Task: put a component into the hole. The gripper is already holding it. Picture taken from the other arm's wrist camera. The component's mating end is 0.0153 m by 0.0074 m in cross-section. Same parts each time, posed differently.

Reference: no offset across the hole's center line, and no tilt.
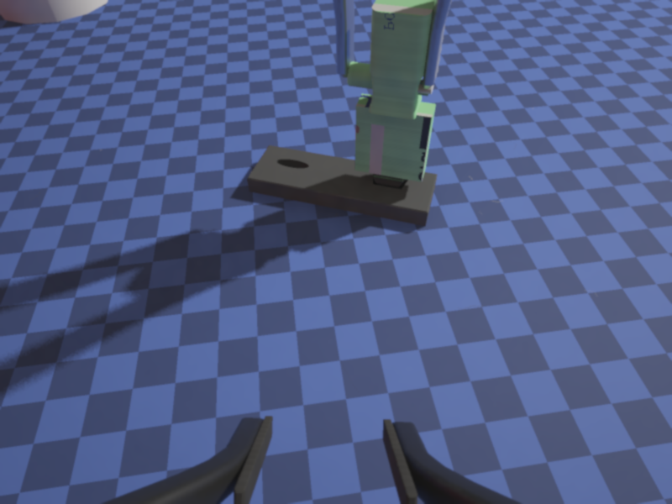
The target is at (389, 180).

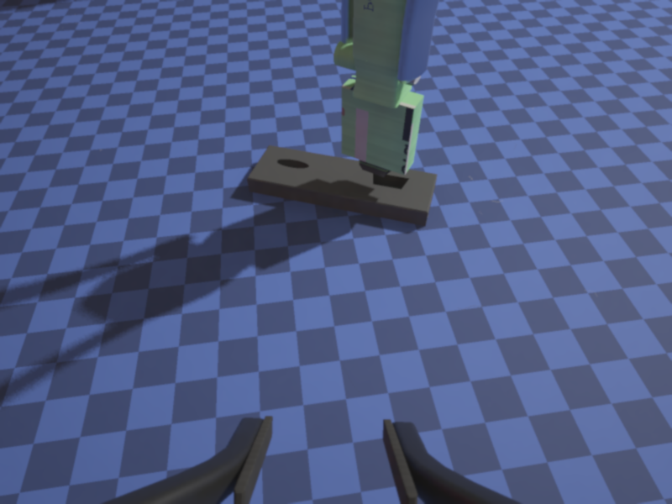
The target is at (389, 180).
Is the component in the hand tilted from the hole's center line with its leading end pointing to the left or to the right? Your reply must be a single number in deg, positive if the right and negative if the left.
-1
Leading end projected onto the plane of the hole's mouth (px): (375, 182)

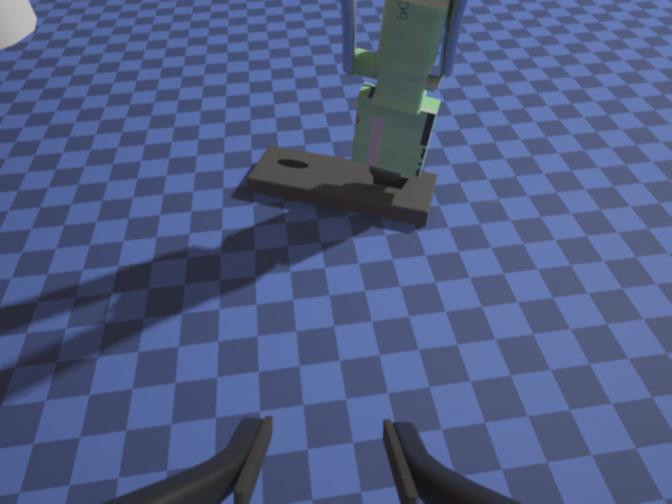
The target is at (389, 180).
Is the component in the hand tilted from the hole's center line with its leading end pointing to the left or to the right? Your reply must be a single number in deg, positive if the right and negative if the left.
-5
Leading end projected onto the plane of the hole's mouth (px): (384, 184)

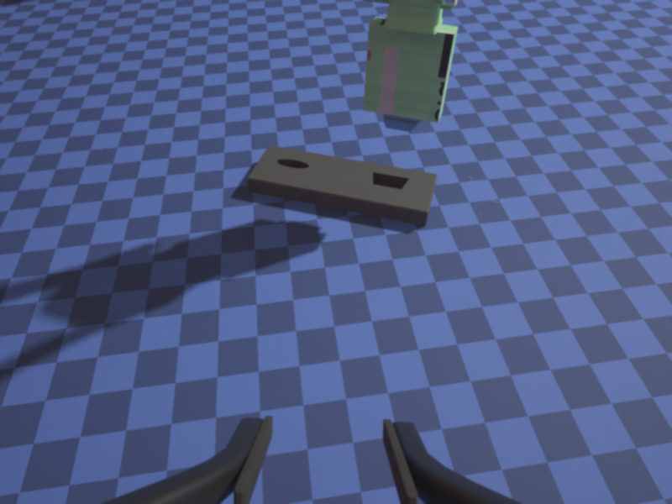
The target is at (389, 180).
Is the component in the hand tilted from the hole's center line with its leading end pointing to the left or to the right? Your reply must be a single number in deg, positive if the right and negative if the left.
-2
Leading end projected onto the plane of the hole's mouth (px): (394, 182)

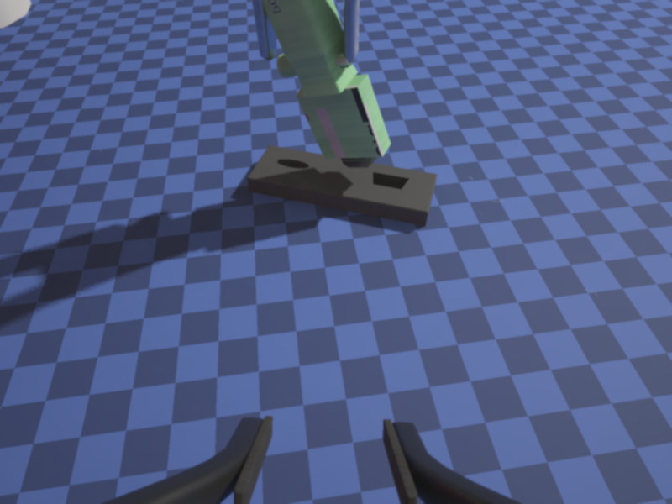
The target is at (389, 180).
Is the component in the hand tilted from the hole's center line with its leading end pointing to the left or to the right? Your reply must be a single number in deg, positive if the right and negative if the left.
20
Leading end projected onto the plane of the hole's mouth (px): (360, 175)

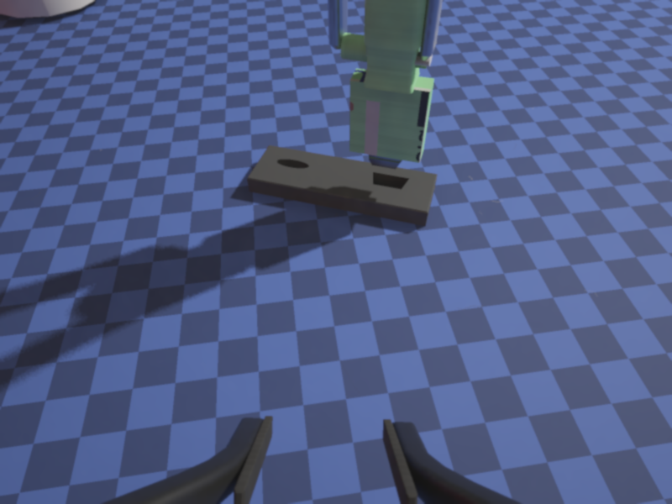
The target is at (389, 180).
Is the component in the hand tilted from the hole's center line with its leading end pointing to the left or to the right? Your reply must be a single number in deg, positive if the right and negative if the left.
0
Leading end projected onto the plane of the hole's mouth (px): (383, 183)

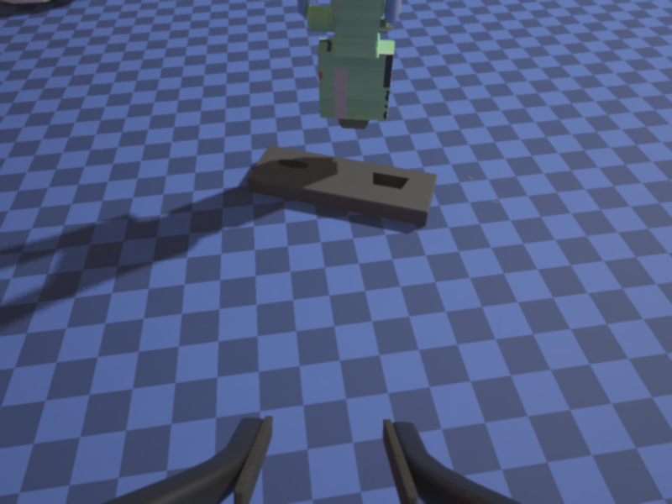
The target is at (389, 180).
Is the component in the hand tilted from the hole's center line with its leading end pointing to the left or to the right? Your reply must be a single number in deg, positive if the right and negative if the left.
-1
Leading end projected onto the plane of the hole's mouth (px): (353, 150)

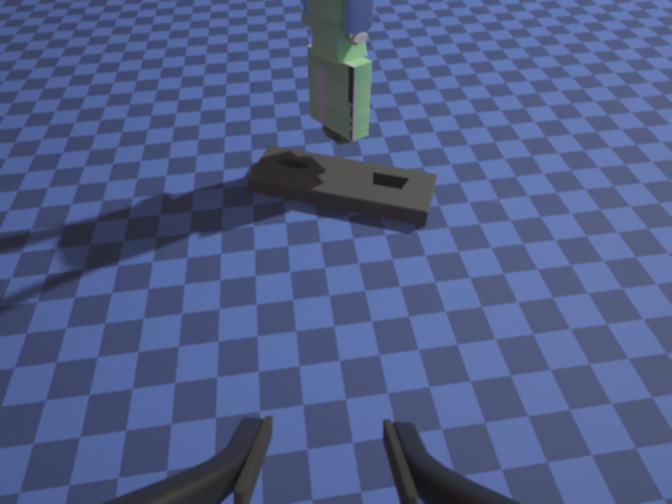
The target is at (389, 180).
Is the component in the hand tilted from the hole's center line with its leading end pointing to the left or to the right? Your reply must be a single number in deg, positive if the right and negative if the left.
-1
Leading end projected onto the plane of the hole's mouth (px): (338, 158)
